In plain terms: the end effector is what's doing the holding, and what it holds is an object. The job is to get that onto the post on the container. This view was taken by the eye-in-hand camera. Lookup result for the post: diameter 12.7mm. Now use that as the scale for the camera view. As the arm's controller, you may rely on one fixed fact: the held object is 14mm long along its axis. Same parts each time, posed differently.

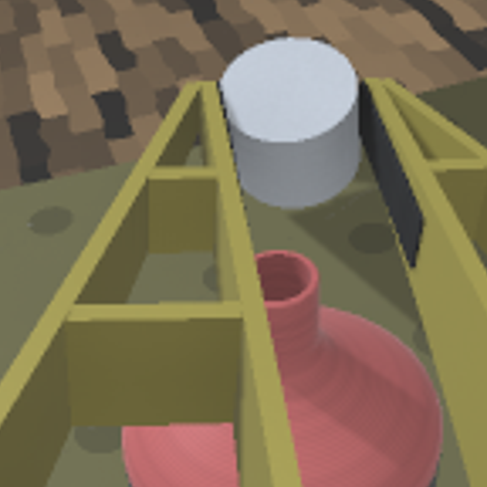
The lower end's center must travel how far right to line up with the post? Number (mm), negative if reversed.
-3.6

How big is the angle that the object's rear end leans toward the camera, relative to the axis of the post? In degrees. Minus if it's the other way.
+17

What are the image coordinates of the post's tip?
(276,277)

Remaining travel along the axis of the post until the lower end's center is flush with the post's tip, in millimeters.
21.1 mm

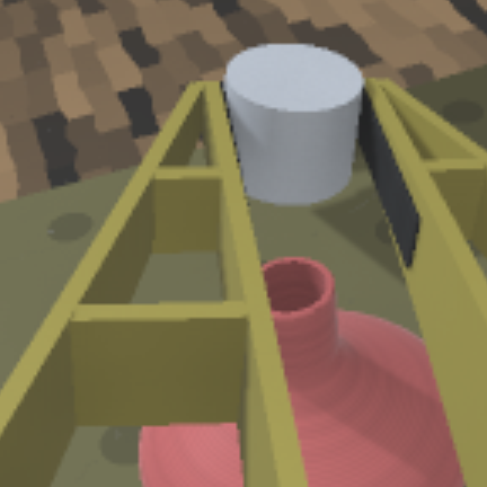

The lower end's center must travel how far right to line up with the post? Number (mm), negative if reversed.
-1.4

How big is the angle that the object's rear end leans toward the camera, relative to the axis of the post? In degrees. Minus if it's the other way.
-1

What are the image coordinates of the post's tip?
(289,286)

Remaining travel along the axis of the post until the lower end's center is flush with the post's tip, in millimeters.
17.2 mm
